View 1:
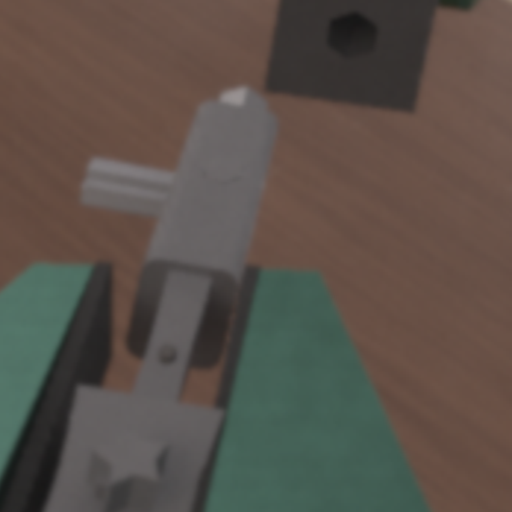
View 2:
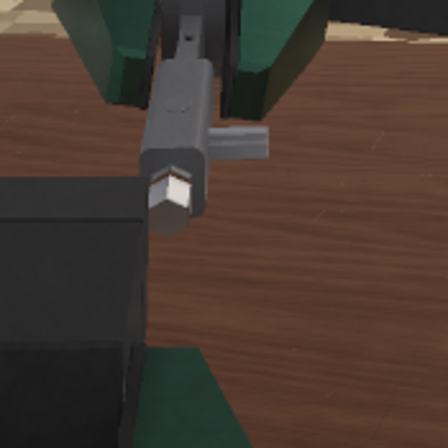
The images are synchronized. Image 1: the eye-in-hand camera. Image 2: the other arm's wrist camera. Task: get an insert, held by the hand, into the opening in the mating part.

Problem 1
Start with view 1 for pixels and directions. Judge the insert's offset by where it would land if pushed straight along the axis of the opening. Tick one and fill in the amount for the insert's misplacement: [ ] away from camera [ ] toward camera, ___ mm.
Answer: Away from camera, 3.3 mm
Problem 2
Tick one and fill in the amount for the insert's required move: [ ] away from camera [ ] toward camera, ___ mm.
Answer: Toward camera, 3.3 mm
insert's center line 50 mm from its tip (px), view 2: (196, 14)
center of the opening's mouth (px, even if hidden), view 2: (66, 250)
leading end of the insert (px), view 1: (242, 108)
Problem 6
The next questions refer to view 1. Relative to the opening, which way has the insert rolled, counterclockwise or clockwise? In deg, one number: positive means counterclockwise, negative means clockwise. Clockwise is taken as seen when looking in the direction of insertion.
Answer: -3
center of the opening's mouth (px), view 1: (352, 35)
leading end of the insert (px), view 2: (167, 218)
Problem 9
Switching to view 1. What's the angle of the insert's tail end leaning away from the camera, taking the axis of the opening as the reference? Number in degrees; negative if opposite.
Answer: -2
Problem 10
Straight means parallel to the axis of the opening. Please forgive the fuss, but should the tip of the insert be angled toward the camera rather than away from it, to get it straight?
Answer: Yes
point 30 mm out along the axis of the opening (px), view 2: (104, 102)
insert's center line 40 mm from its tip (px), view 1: (141, 451)
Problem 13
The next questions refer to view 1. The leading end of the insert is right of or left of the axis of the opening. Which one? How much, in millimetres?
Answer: left, 9.1 mm
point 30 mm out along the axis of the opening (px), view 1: (324, 236)
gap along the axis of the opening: 10.3 mm
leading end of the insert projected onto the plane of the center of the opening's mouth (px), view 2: (160, 278)
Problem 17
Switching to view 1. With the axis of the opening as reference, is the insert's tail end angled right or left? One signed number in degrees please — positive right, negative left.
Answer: -1
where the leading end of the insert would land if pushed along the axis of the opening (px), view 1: (258, 49)
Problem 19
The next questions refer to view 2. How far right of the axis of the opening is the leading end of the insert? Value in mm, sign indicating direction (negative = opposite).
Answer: +9.5
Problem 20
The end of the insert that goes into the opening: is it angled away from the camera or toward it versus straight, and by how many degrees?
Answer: Away from the camera, 2°
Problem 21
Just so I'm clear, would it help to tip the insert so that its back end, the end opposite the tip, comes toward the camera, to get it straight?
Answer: No
